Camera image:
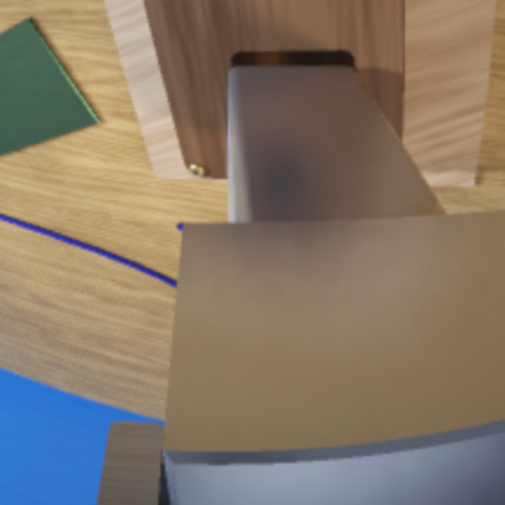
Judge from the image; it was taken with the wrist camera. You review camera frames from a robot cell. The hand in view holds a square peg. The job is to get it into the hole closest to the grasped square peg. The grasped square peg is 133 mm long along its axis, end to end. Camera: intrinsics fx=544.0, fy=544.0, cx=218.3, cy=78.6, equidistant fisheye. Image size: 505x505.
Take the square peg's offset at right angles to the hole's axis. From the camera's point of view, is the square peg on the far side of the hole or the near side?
The near side

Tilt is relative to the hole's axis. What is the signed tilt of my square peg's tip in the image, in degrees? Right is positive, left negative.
-12°

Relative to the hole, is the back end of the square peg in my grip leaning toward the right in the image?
Yes

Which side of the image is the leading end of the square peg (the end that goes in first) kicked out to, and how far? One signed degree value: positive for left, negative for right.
12°

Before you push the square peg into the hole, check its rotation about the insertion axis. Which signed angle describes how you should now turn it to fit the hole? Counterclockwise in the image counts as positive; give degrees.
+8°

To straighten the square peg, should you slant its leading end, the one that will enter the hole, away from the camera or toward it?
toward

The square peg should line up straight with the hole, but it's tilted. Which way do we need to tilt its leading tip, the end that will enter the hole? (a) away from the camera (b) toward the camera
b

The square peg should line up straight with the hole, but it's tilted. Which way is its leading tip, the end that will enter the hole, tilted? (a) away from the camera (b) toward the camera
a
